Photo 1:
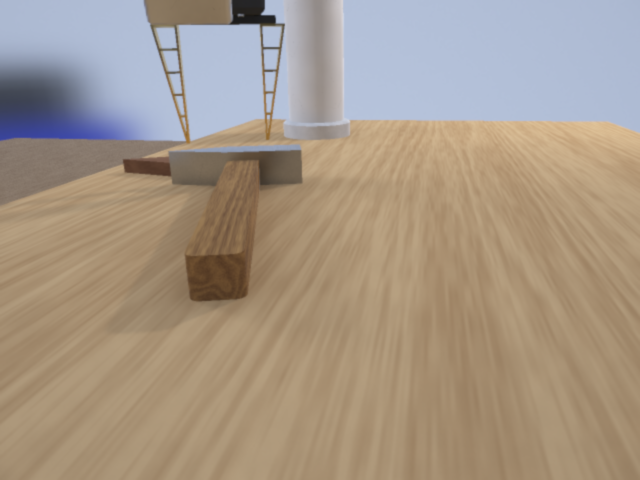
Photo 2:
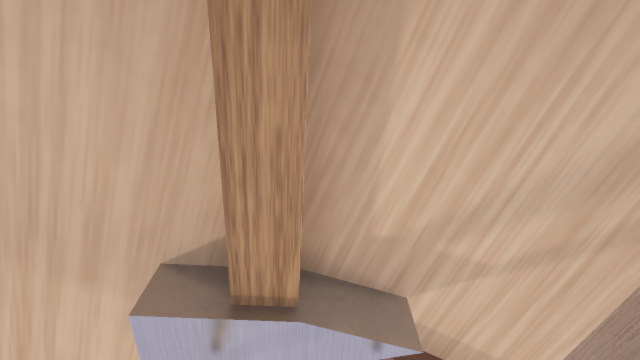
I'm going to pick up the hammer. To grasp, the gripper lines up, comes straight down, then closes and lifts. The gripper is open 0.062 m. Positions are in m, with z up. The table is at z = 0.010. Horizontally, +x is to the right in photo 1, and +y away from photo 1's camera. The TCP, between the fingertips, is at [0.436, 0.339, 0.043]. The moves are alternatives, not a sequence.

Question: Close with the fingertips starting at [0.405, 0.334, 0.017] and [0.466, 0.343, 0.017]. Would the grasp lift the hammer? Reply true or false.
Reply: false

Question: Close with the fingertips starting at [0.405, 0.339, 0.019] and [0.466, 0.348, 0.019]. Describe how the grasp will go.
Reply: A finger hits the hammer on the way in.

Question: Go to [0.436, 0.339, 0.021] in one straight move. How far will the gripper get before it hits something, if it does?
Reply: About 0.006 m

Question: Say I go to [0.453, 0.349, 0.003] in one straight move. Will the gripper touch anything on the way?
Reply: Yes
